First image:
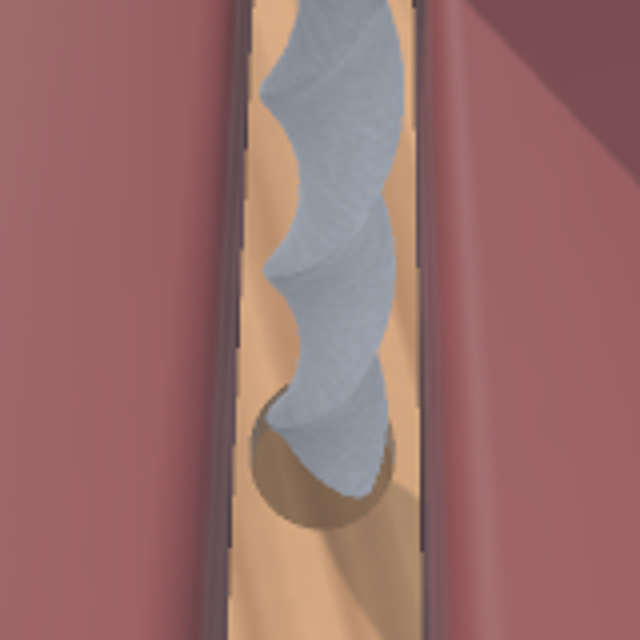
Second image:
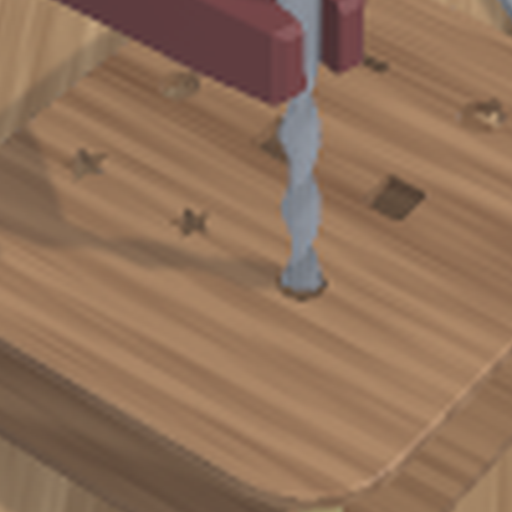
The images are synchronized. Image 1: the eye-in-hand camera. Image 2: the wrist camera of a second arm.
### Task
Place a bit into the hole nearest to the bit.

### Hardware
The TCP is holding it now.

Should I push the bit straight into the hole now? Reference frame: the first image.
Yes. It's lined up and straight, so push it straight in.
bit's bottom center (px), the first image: (326, 448)
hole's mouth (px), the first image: (322, 450)
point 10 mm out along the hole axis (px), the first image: (323, 333)
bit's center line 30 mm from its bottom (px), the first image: (332, 35)
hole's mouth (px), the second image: (302, 283)
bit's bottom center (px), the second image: (301, 283)
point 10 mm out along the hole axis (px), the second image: (301, 223)
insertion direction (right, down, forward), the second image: [-0.07, 0.70, 0.71]
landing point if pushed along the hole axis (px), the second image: (301, 284)
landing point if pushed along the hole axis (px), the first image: (326, 450)
